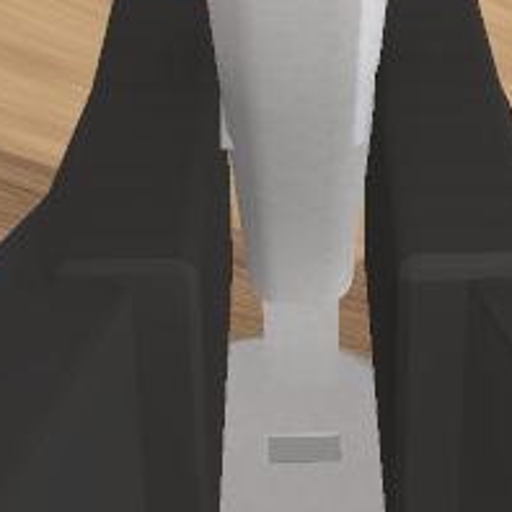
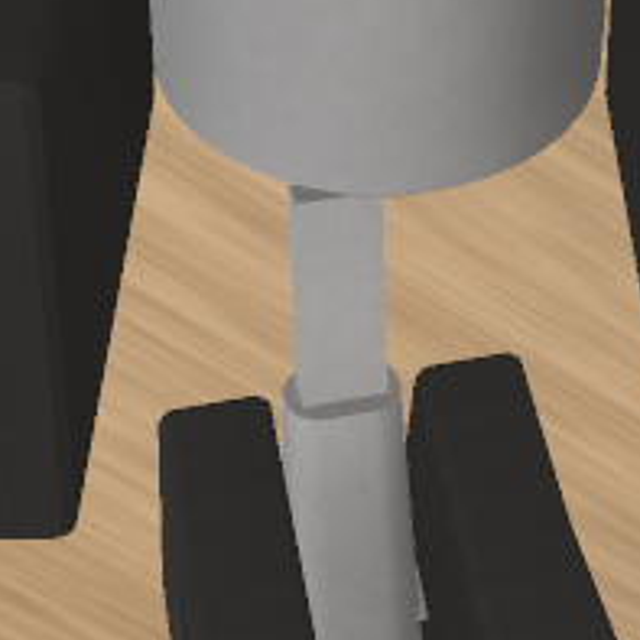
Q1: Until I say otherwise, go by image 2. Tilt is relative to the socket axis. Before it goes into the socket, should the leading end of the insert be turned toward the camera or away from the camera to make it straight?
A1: toward
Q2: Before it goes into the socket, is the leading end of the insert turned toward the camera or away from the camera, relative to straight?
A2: away
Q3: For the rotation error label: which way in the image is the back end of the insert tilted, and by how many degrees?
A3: Right, 2.3°
